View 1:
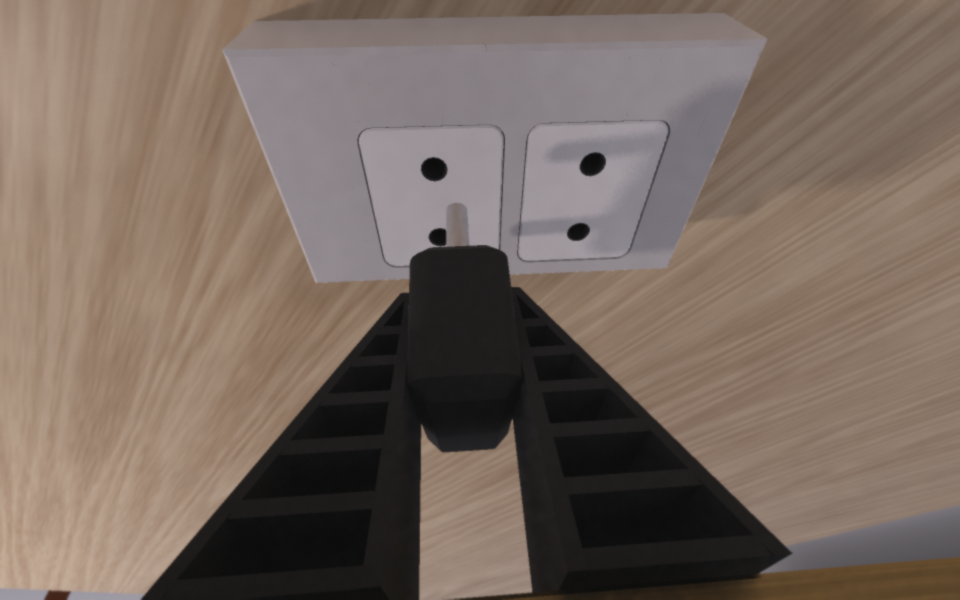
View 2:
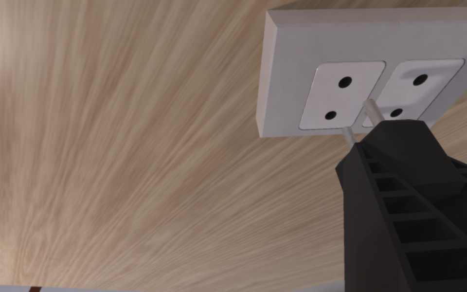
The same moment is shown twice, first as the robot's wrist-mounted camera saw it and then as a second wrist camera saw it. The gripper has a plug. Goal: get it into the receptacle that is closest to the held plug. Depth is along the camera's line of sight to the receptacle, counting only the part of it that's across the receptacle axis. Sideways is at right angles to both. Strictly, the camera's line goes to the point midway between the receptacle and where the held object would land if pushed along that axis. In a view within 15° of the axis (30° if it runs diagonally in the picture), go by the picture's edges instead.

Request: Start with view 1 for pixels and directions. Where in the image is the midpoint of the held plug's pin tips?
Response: [457, 238]

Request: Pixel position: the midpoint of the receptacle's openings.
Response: [437, 205]

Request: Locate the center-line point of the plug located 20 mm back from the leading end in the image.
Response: [461, 317]

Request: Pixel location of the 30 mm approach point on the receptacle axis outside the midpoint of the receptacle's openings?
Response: [435, 297]

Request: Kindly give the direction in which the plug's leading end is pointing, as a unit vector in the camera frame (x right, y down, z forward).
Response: [-0.07, -0.86, 0.51]

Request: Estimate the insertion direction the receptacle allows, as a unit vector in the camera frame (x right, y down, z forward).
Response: [-0.06, -0.73, 0.68]

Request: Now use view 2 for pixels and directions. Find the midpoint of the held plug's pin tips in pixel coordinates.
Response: [355, 116]

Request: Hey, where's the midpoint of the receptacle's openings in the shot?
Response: [337, 100]

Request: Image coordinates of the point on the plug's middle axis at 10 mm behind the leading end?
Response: [364, 134]

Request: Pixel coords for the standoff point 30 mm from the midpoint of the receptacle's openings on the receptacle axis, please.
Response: [368, 144]

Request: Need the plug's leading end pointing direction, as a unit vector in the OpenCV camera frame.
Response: [-0.07, -0.86, 0.51]

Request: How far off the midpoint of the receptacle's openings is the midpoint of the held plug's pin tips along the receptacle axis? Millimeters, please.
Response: 11 mm

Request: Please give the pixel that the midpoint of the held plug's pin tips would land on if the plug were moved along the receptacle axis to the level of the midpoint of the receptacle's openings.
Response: [345, 101]

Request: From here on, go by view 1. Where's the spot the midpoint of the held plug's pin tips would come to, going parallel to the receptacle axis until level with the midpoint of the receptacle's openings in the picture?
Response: [456, 209]

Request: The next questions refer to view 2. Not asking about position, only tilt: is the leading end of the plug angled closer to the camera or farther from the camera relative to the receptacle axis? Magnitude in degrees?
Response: 9° closer

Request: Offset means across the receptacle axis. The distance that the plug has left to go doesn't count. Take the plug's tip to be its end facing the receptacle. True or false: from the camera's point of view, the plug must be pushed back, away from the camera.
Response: False

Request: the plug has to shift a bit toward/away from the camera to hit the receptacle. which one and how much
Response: toward, 4 mm

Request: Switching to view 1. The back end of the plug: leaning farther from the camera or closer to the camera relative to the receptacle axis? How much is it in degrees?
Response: 12° farther

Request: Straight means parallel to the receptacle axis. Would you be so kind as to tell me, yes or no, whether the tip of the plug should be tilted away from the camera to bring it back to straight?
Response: Yes
